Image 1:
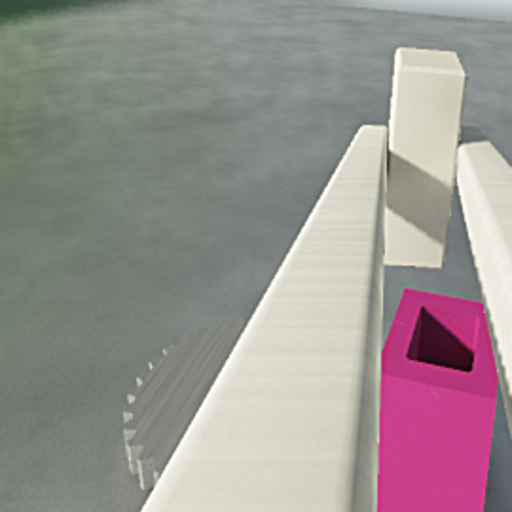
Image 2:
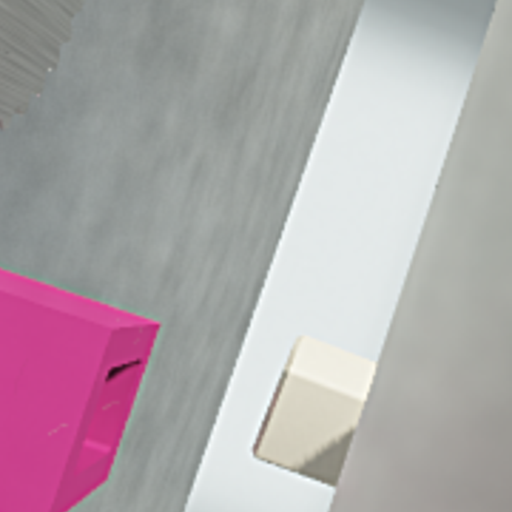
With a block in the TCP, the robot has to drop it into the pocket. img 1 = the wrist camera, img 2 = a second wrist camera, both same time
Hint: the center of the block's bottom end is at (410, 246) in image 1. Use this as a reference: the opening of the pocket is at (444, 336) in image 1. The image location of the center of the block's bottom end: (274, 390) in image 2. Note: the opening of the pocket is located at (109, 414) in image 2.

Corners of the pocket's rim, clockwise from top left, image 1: (421, 305), (480, 316), (471, 373), (405, 358)
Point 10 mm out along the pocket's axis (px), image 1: (447, 299)
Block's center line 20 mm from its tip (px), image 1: (418, 166)
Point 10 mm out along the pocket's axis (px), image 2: (180, 437)
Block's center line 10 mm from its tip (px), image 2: (340, 415)
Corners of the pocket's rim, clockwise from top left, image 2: (109, 368), (141, 359), (109, 452), (71, 478)
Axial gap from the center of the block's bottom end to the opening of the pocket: 20.0 mm
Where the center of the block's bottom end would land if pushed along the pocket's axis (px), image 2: (138, 344)
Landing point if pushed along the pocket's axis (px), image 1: (406, 319)
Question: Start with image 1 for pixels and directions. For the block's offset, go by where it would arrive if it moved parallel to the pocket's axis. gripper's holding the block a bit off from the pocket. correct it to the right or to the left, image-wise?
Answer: to the right
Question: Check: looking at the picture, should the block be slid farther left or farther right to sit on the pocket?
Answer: Farther right
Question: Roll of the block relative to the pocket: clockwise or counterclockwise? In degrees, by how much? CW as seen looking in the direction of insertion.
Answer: 14° counterclockwise
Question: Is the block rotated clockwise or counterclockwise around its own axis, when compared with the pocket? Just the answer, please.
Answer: Counterclockwise
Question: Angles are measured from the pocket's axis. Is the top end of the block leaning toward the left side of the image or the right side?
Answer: Right side
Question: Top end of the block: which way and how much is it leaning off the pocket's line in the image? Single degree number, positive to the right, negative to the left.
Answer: 2°
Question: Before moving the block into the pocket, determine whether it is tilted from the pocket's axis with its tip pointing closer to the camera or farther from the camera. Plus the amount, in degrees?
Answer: 0°
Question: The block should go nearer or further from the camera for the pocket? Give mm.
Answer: Nearer, 4.6 mm.
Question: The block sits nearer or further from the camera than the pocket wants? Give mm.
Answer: Further, 4.6 mm.
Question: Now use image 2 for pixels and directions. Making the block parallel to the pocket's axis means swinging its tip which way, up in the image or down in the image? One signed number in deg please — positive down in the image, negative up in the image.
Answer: 2
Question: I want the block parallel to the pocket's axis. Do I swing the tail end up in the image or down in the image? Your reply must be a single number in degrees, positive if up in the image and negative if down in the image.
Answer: 2
